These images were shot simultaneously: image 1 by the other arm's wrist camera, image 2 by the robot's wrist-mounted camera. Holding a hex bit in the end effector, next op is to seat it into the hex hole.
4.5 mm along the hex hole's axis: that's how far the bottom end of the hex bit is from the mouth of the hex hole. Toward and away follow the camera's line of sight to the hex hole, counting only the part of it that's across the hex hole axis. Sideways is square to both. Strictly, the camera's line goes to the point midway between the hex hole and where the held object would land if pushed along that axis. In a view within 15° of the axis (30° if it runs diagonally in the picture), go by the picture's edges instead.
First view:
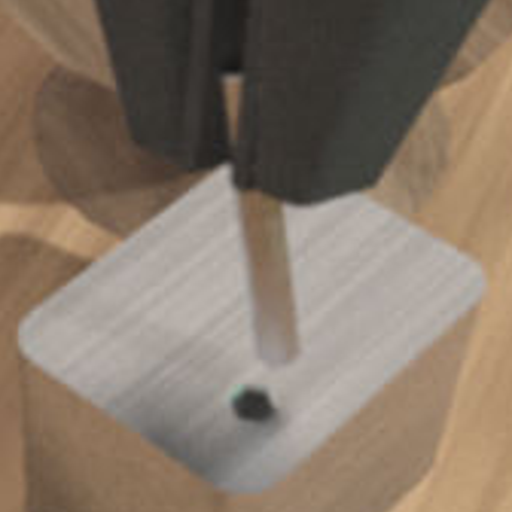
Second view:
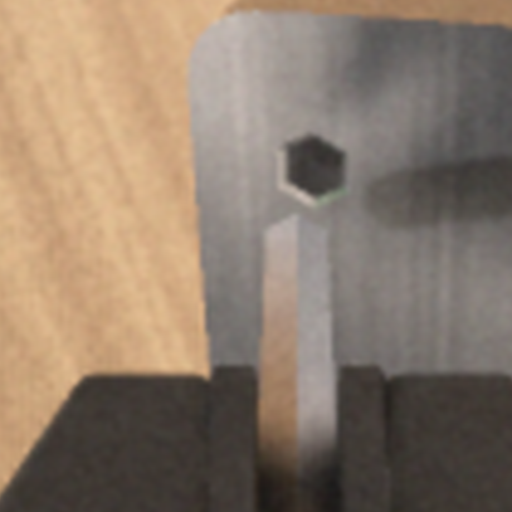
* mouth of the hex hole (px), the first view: [252, 402]
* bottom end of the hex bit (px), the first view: [278, 356]
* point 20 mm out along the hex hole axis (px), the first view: [272, 260]
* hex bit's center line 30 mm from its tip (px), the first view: [244, 96]
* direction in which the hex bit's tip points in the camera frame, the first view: [0.20, 0.68, 0.71]
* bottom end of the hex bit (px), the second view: [296, 242]
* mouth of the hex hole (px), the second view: [313, 170]
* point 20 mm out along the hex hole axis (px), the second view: [233, 317]
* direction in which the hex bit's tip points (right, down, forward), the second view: [0.00, -0.56, 0.83]
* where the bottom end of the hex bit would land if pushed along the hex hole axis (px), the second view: [311, 213]
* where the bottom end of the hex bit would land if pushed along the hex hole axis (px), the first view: [274, 386]
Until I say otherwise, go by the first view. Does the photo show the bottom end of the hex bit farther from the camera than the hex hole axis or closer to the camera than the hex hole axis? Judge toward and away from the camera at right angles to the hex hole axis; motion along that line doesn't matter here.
farther
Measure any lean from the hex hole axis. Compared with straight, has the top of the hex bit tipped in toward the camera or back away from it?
It has tipped 6.4 degrees back away from the camera.
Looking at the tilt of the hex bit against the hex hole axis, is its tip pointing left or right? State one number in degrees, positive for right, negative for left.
12.4
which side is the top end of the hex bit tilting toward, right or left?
left
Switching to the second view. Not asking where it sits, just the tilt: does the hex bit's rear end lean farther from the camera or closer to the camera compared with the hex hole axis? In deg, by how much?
closer, 7.5 degrees
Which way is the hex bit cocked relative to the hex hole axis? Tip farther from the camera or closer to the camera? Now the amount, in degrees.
farther, 7.5 degrees
